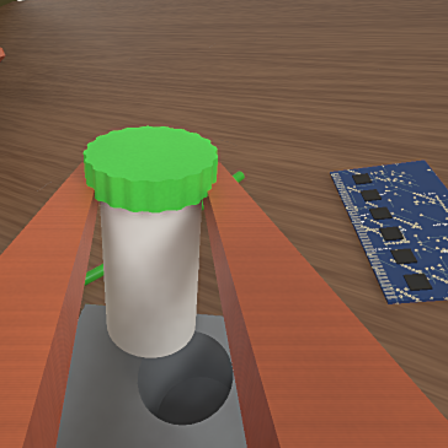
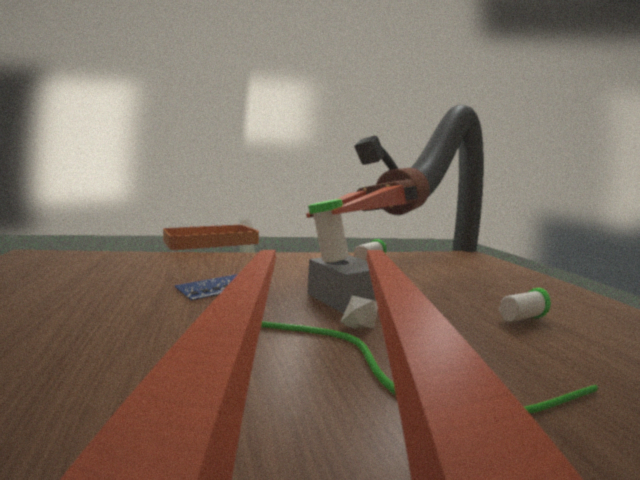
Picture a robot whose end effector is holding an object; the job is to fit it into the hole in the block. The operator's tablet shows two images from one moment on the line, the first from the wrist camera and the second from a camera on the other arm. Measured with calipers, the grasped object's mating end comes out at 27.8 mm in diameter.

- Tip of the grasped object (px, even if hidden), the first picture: (151, 323)
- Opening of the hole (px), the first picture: (184, 373)
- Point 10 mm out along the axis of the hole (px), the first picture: (178, 353)
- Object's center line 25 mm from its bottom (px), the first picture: (150, 258)
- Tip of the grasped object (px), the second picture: (335, 259)
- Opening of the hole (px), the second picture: (336, 261)
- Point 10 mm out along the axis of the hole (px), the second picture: (336, 252)
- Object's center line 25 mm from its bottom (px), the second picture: (331, 235)
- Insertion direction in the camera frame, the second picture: [-0.06, 0.98, 0.18]
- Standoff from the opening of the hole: 6.8 mm
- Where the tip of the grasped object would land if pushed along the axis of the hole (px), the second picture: (335, 265)
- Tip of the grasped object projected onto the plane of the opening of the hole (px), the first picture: (155, 336)
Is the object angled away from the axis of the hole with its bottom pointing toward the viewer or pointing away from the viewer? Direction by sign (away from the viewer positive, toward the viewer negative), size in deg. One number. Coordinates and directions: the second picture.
-0.4
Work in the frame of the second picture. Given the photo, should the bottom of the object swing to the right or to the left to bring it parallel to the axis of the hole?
Left
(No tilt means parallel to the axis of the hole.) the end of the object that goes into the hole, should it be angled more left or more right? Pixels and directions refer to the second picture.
left
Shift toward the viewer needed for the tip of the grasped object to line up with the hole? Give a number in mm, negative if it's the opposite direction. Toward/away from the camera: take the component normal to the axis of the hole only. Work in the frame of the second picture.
-16.1
